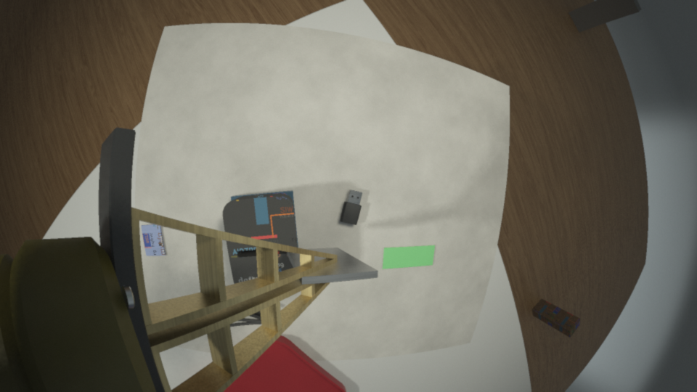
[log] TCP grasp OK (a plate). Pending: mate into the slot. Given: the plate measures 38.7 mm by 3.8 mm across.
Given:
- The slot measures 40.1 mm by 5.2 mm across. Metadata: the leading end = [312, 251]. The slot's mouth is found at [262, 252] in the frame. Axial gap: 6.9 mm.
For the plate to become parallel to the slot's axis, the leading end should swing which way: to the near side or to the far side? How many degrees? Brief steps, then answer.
Leading end at [312, 251]
50 mm back along its center line: [329, 266]
If it were straight, that would be at [319, 276]
The difference has a component of 9.7 px to the near side
At about 1.64 px/mm, that's 9.7 / 1.64 = 5.9 mm
Its rear end leans asin(5.9 / 50) = 7° that way, so its leading end points to the far side
Answer: near side, 7°
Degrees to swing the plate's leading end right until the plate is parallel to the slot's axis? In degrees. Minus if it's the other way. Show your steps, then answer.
Leading end at [312, 251]
50 mm back along its center line: [329, 266]
If it were straight, that would be at [319, 276]
The difference has a component of 8.9 px right
At about 1.76 px/mm, that's 8.9 / 1.76 = 5.1 mm
Its rear end leans asin(5.1 / 50) = 6° that way, so its leading end points left
Answer: 6
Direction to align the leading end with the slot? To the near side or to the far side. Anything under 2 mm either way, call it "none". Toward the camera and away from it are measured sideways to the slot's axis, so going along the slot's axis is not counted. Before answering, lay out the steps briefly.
Leading end at [312, 251], slot at [262, 252]
Gap along the axis ≈ 6.9 mm
Pushed straight in, it lands at [312, 248]
Its miss has a component of 7.2 px to the near side
Scale that way ≈ 1.24 px/mm
Offset = 7.2 / 1.24 = 5.8 mm
Answer: far side
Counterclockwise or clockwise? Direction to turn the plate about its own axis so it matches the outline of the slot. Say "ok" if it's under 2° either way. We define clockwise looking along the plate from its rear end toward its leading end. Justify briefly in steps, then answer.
Across its leading end, its midline runs from [286, 251] to [337, 249]
Matched to the slot, that would run from [287, 254] to [337, 247]
So it's rolled about 5° clockwise
Answer: counterclockwise
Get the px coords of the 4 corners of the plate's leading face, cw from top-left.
[286, 249], [337, 247], [337, 252], [287, 254]
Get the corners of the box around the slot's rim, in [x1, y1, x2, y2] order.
[236, 246, 288, 257]
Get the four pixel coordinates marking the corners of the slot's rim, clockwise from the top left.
[236, 251], [287, 246], [288, 253], [237, 257]
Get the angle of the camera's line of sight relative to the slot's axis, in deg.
19°
